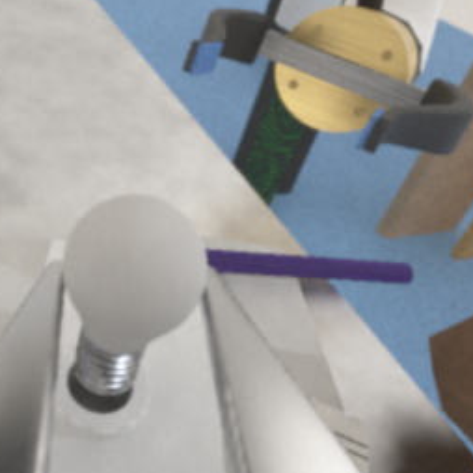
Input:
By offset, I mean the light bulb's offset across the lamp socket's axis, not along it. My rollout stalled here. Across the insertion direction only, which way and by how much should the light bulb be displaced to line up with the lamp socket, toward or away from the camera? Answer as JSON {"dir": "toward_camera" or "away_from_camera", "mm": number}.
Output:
{"dir": "away_from_camera", "mm": 3.5}

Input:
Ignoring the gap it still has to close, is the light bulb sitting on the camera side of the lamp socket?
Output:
Yes
